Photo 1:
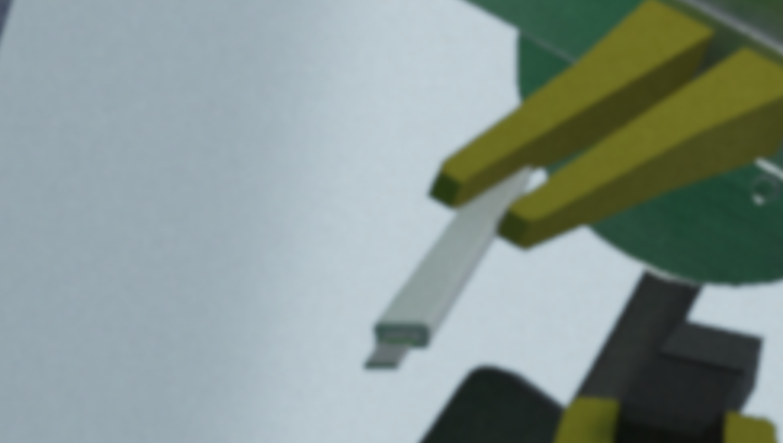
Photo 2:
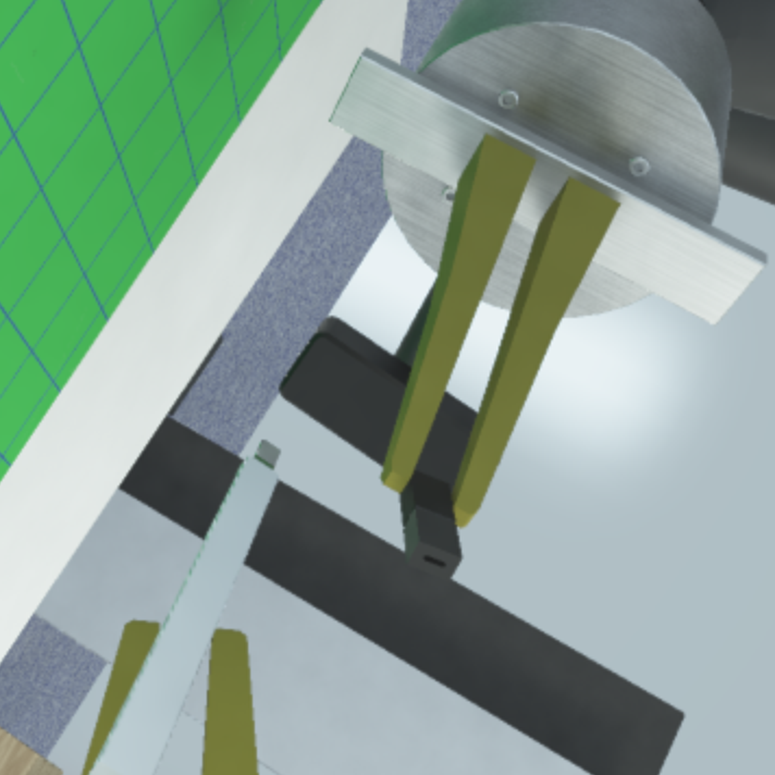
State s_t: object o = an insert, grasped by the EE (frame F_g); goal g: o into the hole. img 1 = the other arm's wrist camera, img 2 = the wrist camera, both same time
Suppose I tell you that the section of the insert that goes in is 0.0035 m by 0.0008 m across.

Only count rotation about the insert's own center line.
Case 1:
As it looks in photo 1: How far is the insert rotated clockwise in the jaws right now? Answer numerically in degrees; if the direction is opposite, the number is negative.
-26

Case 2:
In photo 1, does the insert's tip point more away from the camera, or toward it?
toward

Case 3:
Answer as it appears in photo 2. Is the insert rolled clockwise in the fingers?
yes
